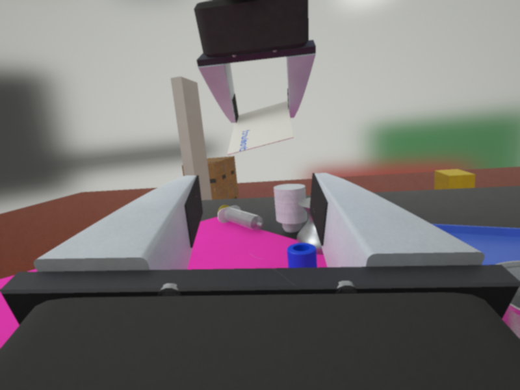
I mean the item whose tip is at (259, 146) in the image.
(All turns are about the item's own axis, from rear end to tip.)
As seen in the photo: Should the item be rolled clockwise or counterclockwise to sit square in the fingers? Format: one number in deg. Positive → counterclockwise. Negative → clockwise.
-10

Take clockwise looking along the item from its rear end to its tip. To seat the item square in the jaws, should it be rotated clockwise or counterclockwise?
Counterclockwise
